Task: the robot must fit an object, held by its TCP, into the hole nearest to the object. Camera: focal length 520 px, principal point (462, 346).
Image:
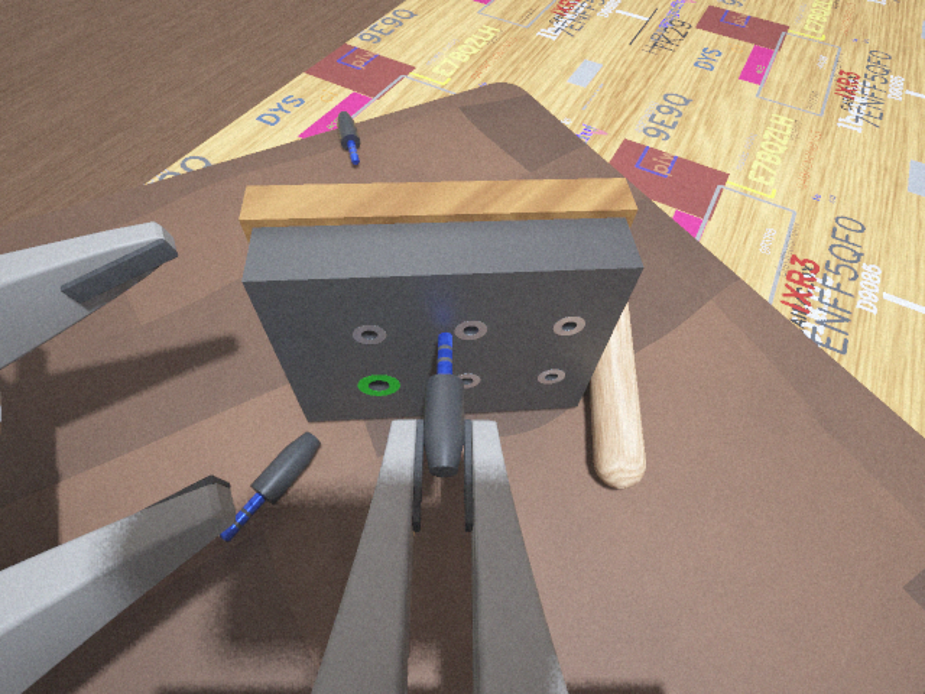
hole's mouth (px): (470, 330)
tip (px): (445, 335)
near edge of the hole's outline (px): (470, 325)
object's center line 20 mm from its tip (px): (444, 407)
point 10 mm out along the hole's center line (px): (474, 365)
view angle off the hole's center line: 54.6 degrees
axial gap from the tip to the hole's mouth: 1 mm
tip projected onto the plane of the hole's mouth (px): (445, 331)
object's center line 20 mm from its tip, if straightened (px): (451, 410)
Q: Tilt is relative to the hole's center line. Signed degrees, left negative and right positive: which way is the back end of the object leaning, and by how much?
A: -4.0°
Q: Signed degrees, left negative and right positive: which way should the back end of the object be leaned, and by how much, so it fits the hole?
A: +4.0°
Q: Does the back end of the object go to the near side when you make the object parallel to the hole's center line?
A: no
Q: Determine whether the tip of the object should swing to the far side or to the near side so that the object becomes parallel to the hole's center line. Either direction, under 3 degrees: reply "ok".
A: near side
